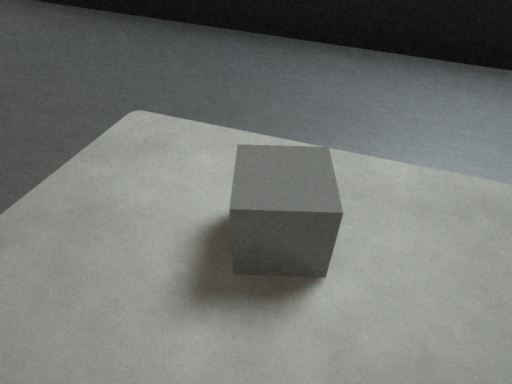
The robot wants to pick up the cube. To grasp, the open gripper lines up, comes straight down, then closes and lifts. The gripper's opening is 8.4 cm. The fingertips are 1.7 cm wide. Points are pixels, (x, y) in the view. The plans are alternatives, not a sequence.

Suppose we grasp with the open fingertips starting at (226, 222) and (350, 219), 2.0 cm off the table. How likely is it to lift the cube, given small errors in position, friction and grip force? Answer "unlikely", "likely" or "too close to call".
likely

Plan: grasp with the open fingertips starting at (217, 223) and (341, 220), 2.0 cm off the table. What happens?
It's held firmly, and lifts cleanly.

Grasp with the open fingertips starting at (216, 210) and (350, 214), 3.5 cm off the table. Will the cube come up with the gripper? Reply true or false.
true

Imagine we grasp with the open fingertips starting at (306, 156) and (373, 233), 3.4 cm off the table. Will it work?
No

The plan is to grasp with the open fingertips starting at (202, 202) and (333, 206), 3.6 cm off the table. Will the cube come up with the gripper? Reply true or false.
true

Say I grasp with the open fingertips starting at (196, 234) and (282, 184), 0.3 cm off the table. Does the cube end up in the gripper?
No

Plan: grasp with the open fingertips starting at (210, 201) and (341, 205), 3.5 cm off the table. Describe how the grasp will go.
It's held firmly, and lifts cleanly.

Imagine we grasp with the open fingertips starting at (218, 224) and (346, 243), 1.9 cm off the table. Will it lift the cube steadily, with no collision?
Yes
